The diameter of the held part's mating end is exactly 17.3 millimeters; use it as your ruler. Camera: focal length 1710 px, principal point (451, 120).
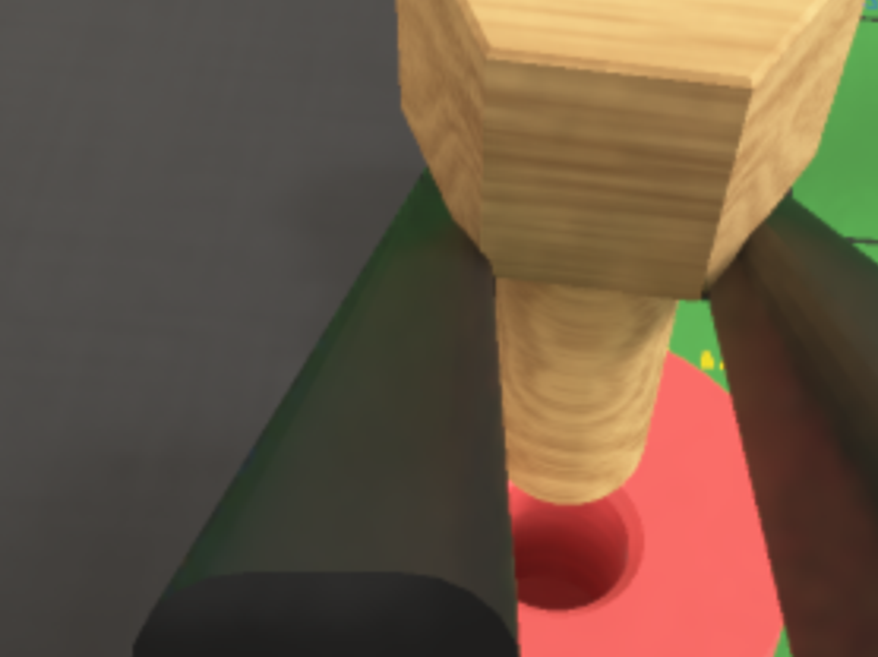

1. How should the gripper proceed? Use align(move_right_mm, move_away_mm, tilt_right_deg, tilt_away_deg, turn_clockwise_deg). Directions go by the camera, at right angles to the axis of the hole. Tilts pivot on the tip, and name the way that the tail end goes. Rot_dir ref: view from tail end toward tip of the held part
align(0.1, 0.0, -1, 10, 0)
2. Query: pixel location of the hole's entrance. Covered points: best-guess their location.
(554, 534)
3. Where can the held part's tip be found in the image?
(564, 435)
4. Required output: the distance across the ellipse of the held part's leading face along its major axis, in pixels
122 px
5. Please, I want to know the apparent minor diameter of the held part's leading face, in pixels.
112 px
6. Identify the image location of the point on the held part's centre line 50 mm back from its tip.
(597, 195)
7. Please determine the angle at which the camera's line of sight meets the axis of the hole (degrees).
31°
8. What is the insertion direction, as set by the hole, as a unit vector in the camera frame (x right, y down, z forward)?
[-0.02, 0.69, 0.72]
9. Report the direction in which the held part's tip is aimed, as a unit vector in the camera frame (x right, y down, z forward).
[0.00, 0.56, 0.83]
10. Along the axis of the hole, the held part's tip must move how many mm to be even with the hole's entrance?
20.8 mm
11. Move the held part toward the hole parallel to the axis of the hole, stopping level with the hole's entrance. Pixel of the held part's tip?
(553, 534)
